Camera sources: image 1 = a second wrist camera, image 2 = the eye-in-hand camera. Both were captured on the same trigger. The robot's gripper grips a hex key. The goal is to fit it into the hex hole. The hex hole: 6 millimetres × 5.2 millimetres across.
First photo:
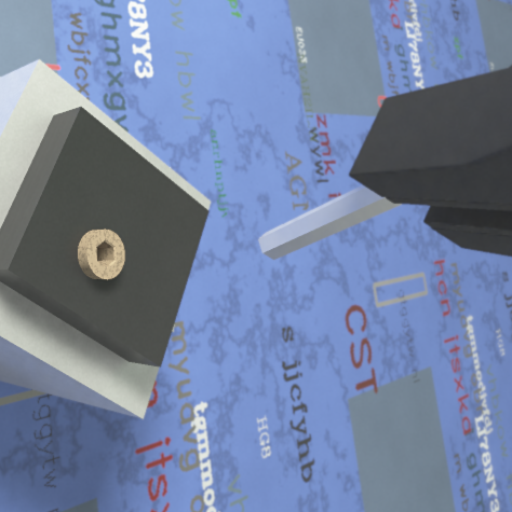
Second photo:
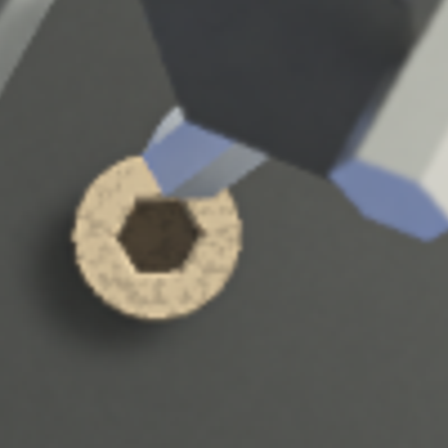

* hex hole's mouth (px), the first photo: [106, 254]
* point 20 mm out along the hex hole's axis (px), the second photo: [165, 209]
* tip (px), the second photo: [184, 160]
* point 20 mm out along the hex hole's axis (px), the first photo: [169, 252]
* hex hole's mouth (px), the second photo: [157, 235]
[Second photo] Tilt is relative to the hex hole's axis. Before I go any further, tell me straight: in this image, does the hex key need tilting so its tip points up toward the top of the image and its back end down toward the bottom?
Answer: Yes
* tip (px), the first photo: [268, 246]
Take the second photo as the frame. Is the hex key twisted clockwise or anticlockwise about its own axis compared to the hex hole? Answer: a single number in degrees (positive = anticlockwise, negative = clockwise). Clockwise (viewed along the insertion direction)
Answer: -3
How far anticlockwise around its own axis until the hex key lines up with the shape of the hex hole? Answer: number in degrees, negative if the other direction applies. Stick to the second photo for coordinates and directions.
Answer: 3
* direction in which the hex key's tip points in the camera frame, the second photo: [-0.43, 0.27, 0.86]
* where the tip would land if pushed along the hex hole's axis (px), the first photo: [105, 252]
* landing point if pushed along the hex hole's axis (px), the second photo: [163, 229]
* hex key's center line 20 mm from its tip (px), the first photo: [359, 204]
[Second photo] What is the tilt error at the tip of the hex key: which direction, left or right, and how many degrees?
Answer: Left, 17°
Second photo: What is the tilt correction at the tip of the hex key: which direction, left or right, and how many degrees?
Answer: Right, 17°
